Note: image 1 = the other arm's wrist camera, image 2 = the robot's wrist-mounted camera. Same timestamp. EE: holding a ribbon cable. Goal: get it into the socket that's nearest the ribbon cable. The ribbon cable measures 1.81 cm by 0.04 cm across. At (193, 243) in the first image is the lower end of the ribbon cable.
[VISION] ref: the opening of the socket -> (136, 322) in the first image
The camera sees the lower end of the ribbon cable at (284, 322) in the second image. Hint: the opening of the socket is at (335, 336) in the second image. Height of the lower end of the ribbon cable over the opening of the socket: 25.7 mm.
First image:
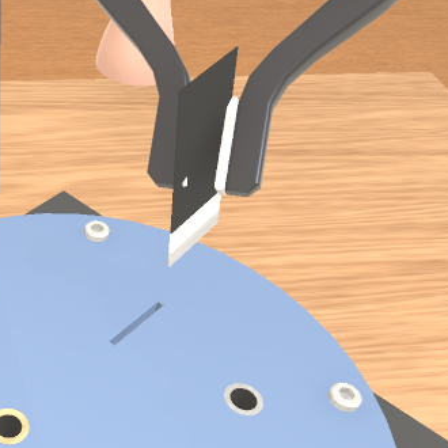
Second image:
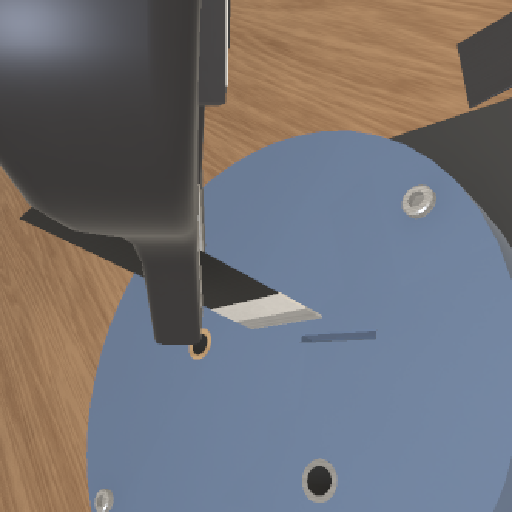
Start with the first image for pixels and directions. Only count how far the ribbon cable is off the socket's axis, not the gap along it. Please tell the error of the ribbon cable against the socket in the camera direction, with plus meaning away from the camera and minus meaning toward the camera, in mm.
+4.1 mm

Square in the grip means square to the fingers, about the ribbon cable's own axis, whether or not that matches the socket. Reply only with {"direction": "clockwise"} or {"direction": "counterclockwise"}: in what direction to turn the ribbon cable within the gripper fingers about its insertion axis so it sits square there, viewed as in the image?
{"direction": "counterclockwise"}

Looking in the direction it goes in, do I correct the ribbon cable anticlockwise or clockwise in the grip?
anticlockwise

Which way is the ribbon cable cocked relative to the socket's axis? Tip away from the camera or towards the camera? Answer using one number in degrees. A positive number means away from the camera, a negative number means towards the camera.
+5

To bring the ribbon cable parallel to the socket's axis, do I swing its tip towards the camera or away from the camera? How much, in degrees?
Towards, 5°
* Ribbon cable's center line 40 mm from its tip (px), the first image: (207, 94)
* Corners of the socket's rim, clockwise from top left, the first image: (109, 340), (157, 301), (162, 304), (114, 344)
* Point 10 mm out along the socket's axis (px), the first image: (144, 294)
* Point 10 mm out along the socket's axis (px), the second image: (308, 323)
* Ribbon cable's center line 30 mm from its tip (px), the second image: (140, 250)
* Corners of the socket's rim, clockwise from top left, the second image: (301, 335), (375, 330), (374, 337), (300, 341)
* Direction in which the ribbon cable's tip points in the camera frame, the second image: [0.77, 0.35, 0.54]
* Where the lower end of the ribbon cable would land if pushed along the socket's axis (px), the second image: (361, 358)
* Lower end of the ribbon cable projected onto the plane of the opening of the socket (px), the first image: (170, 319)

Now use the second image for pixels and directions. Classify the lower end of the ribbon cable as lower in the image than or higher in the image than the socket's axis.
Lower

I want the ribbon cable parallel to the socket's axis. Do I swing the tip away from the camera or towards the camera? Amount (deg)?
Away, 9°

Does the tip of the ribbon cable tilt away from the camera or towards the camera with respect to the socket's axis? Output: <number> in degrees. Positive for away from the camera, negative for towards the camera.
-9

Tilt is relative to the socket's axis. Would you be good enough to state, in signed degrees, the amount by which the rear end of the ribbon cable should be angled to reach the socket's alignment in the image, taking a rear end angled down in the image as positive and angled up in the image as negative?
+2°

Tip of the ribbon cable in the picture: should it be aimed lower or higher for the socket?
higher
